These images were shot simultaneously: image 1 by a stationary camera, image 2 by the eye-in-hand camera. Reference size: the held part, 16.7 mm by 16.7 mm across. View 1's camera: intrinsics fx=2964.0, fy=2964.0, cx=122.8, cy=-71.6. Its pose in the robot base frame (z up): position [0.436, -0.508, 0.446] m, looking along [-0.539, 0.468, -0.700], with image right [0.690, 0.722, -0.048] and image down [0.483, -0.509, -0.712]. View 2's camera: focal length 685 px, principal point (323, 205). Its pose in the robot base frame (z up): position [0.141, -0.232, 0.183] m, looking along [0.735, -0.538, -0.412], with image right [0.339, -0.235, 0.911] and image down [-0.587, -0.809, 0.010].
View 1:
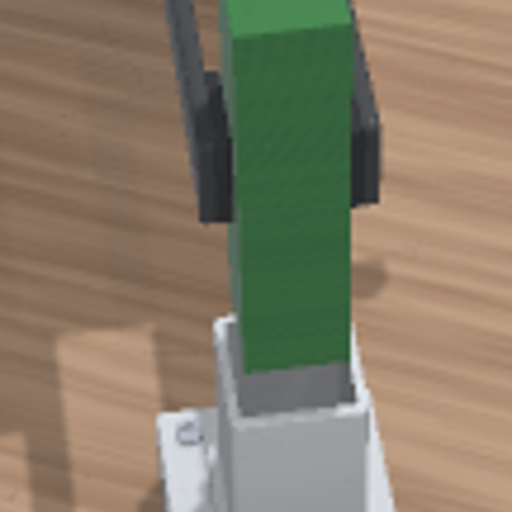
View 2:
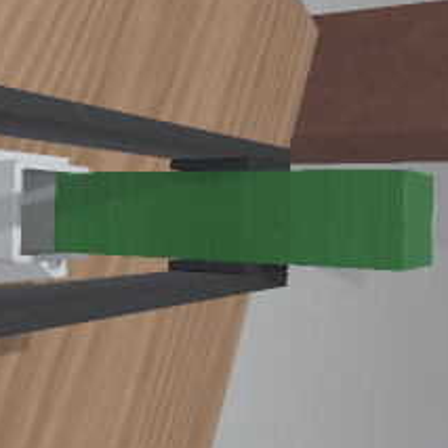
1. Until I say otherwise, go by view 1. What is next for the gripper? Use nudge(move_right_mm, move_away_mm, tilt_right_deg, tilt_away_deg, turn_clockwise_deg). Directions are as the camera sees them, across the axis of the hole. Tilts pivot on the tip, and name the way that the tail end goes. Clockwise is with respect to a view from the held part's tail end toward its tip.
nudge(0.0, -0.6, 0, 0, 0)
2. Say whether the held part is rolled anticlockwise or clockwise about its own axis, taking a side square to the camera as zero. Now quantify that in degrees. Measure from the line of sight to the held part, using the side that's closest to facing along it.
8° anticlockwise
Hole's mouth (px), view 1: (290, 363)
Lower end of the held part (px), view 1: (289, 325)
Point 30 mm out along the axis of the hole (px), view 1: (288, 243)
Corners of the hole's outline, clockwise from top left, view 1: (223, 323), (339, 309), (358, 403), (239, 418)
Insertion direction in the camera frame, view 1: [0.05, 0.71, 0.70]
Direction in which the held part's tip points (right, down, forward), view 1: [0.05, 0.71, 0.70]
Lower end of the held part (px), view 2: (83, 212)
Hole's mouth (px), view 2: (55, 212)
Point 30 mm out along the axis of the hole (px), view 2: (163, 214)
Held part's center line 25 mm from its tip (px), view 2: (176, 214)
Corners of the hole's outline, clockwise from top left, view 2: (22, 168), (86, 173), (84, 252), (20, 255)
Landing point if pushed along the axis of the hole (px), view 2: (53, 212)
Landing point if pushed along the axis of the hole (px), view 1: (289, 360)
